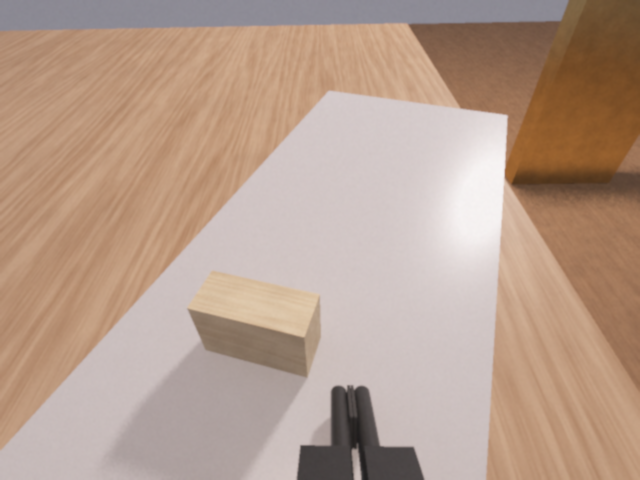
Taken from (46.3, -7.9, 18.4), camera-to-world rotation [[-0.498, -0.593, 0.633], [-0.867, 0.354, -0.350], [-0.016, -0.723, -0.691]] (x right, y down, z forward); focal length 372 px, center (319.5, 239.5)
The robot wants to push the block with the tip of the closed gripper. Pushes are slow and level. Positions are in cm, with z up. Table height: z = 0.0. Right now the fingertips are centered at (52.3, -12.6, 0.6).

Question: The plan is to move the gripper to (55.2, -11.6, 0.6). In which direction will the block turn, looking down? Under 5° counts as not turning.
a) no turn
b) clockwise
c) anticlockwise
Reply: a
